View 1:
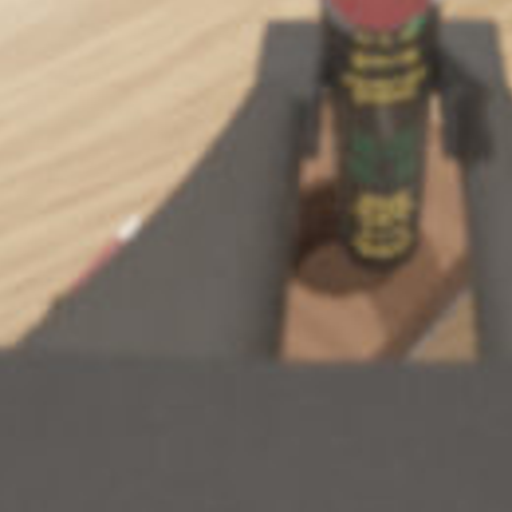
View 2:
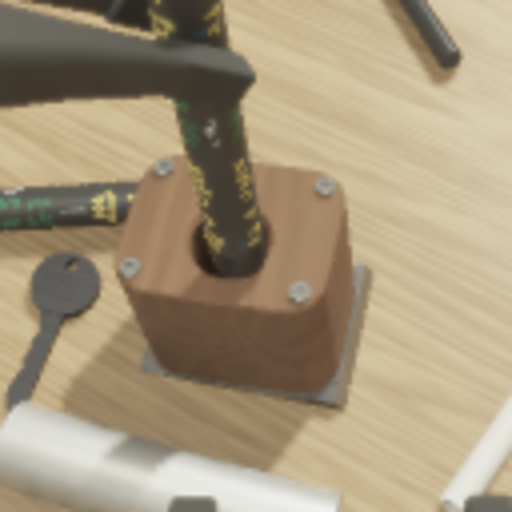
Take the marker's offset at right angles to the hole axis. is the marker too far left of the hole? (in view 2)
no
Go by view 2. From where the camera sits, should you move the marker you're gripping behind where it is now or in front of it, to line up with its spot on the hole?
Behind
